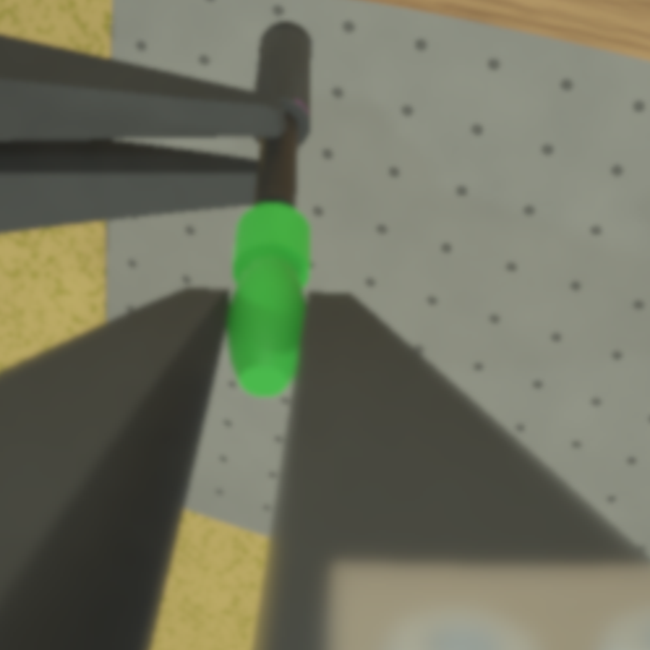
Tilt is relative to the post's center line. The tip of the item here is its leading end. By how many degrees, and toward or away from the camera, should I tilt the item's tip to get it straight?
9.0 degrees, away from the camera.
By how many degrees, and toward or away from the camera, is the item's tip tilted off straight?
9.0 degrees, toward the camera.
